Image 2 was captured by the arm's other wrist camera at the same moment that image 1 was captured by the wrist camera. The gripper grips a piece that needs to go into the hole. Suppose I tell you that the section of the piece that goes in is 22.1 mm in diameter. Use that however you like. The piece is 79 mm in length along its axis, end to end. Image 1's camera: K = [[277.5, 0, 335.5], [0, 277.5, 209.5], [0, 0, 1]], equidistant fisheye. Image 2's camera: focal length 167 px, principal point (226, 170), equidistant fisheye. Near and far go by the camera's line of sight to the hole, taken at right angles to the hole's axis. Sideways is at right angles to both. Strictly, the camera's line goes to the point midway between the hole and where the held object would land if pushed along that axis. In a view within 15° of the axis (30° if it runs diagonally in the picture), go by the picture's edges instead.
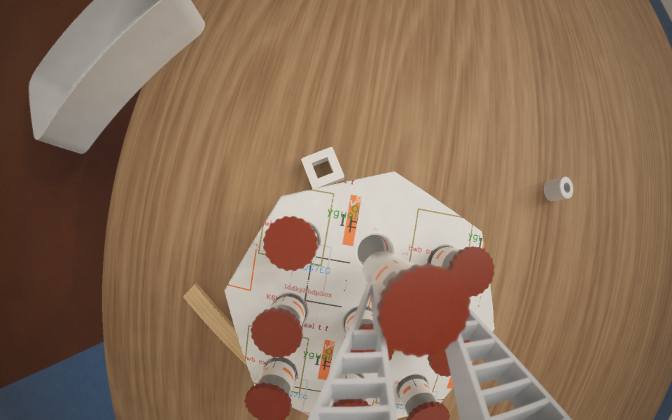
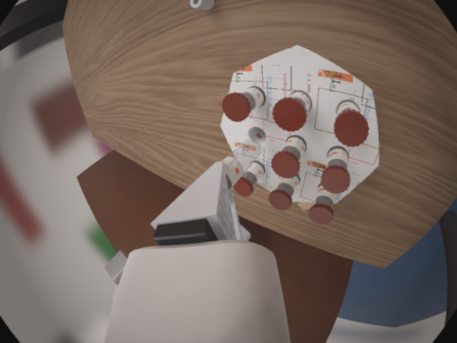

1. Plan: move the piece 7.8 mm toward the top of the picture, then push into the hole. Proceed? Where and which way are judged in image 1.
Yes. It's already straight, so go ahead.
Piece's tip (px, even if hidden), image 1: (381, 270)
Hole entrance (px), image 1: (375, 252)
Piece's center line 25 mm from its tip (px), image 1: (390, 279)
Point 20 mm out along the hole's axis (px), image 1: (380, 255)
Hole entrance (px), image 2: (257, 136)
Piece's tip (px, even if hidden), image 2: (252, 147)
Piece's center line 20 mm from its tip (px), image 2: (243, 156)
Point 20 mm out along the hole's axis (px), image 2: (249, 143)
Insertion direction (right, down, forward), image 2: [0.56, -0.56, 0.61]
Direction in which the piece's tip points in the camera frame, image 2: [0.56, -0.56, 0.61]
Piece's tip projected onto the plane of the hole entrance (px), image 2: (262, 136)
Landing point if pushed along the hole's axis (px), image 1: (374, 264)
